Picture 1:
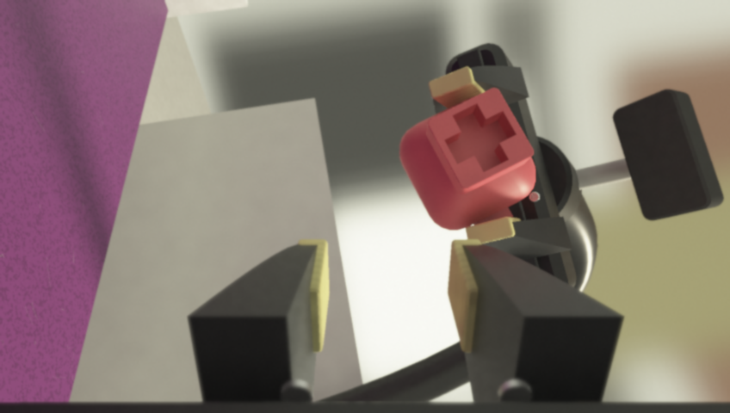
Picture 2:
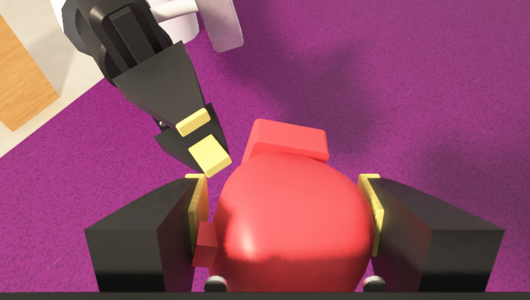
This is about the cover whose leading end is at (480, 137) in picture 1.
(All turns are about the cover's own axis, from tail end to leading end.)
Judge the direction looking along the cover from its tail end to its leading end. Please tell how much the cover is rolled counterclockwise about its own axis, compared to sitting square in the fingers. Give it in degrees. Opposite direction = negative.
-14
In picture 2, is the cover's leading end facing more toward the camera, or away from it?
Away
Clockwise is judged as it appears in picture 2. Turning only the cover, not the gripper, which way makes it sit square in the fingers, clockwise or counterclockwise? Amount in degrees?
14 degrees counterclockwise
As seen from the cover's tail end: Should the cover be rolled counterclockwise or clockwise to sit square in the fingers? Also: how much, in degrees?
14 degrees counterclockwise
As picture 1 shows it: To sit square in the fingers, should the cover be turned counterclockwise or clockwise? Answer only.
Clockwise
